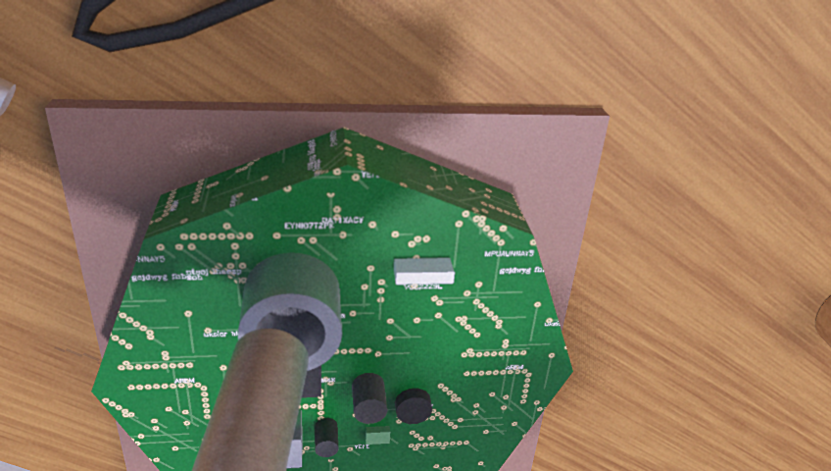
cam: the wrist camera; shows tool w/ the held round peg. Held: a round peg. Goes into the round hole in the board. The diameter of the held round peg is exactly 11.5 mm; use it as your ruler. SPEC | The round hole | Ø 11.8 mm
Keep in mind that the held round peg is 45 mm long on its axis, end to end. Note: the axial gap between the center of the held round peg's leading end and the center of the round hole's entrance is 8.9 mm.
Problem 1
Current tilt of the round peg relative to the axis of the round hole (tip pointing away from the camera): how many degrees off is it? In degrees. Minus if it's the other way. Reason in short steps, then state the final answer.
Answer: If it were straight, the round peg would be seen about 41° from end-on
It's seen about 44° from end-on
Its back end leans 44 - 41 = 3° away from the camera, so its tip points towards the camera
So: -3

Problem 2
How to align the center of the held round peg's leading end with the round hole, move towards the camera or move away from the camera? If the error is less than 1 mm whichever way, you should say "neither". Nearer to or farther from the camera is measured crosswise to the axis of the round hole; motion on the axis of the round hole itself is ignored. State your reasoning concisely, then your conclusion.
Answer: Tip at (272, 354), round hole at (290, 335)
Gap along the axis ≈ 8.9 mm
Pushed straight in, it lands at (274, 318)
Its miss has a component of 16.3 px towards the camera
Scale that way ≈ 4.68 px/mm
Offset = 16.3 / 4.68 = 3.5 mm
So: away

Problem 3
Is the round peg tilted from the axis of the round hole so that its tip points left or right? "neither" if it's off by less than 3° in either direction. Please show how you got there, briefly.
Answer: Tip at (272, 354)
20 mm back along its center line: (243, 459)
If it were straight, that would be at (264, 456)
The difference has a component of 21.7 px left
At about 7.83 px/mm, that's 21.7 / 7.83 = 2.8 mm
Its back end leans asin(2.8 / 20) = 8° that way, so its tip points right
So: right

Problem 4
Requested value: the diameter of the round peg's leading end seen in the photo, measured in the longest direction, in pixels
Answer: 67 px

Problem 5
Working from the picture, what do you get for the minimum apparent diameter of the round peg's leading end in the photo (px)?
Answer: 48 px

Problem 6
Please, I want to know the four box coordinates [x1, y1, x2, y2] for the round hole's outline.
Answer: [255, 307, 325, 361]

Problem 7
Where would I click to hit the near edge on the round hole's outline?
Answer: (292, 307)

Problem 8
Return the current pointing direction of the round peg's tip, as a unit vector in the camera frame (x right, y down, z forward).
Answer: [0.01, -0.55, 0.84]

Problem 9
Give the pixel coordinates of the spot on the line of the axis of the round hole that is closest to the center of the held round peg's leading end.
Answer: (289, 371)
